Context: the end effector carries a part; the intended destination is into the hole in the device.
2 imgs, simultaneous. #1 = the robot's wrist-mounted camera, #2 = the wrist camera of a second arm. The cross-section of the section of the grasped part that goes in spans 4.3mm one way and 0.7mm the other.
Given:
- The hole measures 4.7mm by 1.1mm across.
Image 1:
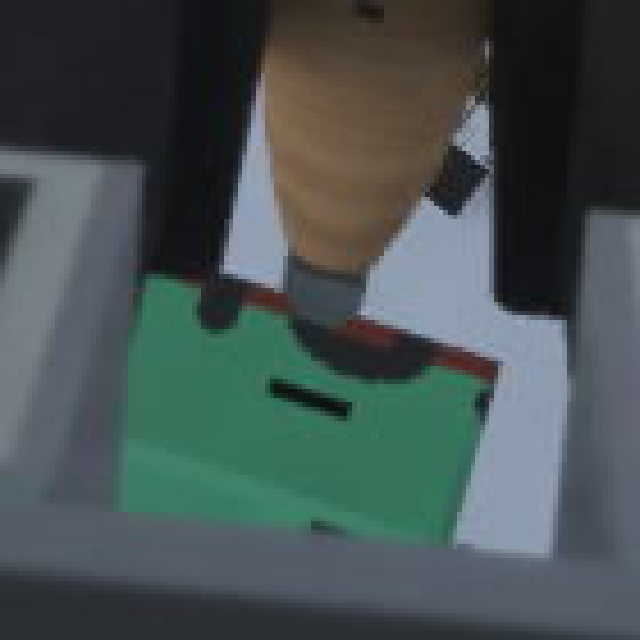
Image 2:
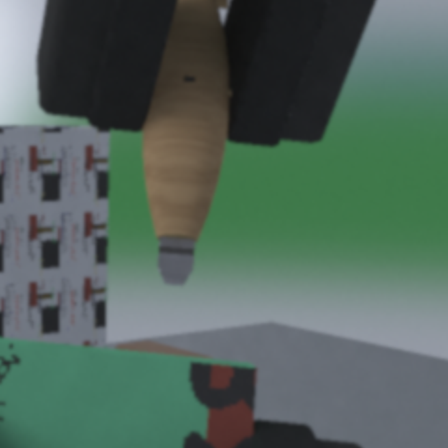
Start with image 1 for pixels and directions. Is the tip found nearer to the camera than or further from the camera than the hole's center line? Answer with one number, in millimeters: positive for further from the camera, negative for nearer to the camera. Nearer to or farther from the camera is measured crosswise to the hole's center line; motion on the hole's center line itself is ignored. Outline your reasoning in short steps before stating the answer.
Image 1: tip at x=317, y=320, hole at x=309, y=398
Image 2: tip at x=174, y=284, hole at x=168, y=366
Let g be the gap along the axis, d the offset away from image 1's camera, and s the offset to the right in image 1
s ≈ -0.5 mm
In image 1 it looks 4.0 mm out along the axis: 0.52 g + 0.85 d = 4.0
In image 2 it looks 9.8 mm out along the axis: 0.97 g - 0.24 d - 0.03 s = 9.8
Solving: g = 9.8 mm, d = -1.3 mm
Final answer: -1.3

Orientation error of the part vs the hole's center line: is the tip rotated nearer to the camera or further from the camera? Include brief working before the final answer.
Tip at x=317, y=320
20 mm back along its center line: x=367, y=61
If it were straight, that would be at x=364, y=92
The difference has a component of 32.3 px further from the camera
At about 16.63 px/mm, that's 32.3 / 16.63 = 1.9 mm
Its tail end leans asin(1.9 / 20) = 5° that way, so its tip points nearer to the camera
Final answer: Nearer
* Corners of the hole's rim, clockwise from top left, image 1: x=271, y=377, x=353, y=403, x=347, y=420, x=266, y=394
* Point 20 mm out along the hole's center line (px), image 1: x=353, y=190
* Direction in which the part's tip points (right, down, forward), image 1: [-0.11, 0.78, 0.61]
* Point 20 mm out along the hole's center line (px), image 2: x=183, y=210
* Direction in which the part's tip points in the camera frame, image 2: [-0.10, 0.94, -0.34]
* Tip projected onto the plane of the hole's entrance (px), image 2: x=166, y=363
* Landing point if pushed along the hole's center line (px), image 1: x=296, y=418
